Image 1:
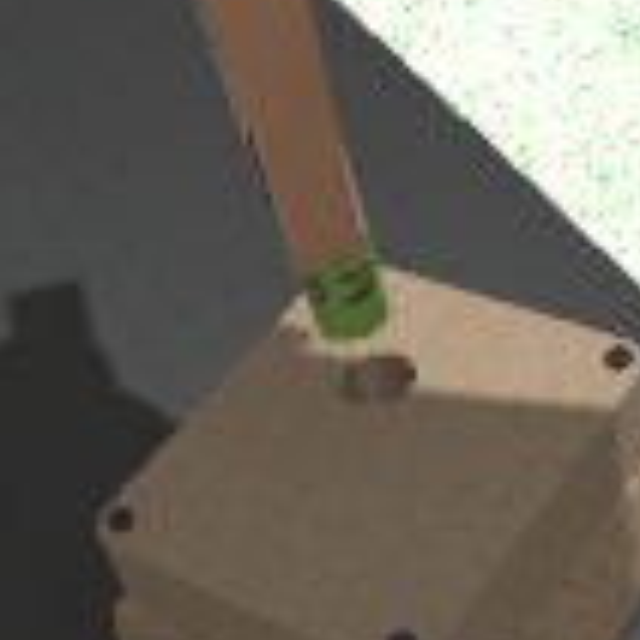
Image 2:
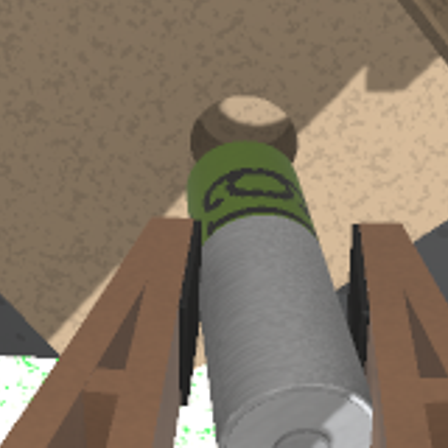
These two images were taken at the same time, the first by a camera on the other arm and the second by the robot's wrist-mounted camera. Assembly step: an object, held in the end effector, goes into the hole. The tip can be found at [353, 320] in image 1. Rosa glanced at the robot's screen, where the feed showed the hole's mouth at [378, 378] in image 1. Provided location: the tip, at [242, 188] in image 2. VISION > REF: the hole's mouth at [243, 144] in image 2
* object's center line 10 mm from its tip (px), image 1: [341, 277]
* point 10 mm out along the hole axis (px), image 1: [367, 341]
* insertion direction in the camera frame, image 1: [0.23, 0.68, 0.69]
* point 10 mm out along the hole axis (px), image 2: [242, 175]
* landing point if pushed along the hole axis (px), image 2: [244, 135]
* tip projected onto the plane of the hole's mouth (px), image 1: [371, 380]
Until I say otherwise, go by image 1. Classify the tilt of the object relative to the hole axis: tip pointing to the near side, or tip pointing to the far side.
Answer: near side
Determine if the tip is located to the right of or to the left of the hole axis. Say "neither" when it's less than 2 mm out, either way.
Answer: neither
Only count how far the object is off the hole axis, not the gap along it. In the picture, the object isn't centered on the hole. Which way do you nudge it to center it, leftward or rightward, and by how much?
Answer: Rightward, 1 mm
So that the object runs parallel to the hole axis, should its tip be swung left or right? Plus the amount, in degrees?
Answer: 0°
